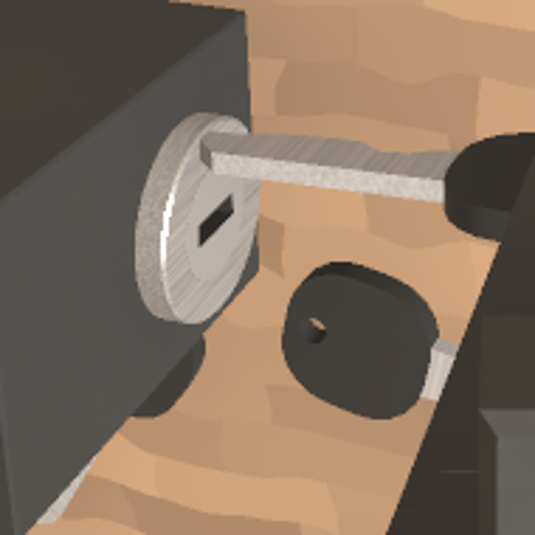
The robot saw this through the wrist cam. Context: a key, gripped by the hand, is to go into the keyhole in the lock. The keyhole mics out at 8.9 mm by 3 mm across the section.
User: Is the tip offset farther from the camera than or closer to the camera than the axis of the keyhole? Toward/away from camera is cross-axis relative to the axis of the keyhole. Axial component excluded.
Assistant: Closer

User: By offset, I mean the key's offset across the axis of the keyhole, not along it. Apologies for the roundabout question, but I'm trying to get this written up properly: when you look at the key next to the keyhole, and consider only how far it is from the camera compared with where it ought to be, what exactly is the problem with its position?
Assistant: It's too close to the camera
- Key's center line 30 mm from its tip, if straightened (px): x=446, y=183
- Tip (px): x=204, y=145
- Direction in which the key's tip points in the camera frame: [-0.96, -0.08, 0.26]
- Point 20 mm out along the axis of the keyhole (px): x=370, y=246

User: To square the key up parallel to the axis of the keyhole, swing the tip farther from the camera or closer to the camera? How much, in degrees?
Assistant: Farther, 1.2 degrees
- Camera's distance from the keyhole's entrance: 19.5 cm

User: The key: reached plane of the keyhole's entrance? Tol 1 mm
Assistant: Yes
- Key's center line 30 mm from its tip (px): x=449, y=175
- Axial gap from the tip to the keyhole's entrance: 0.2 mm
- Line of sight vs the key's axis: 65.1 degrees
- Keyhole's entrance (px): x=215, y=219
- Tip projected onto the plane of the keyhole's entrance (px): x=203, y=145
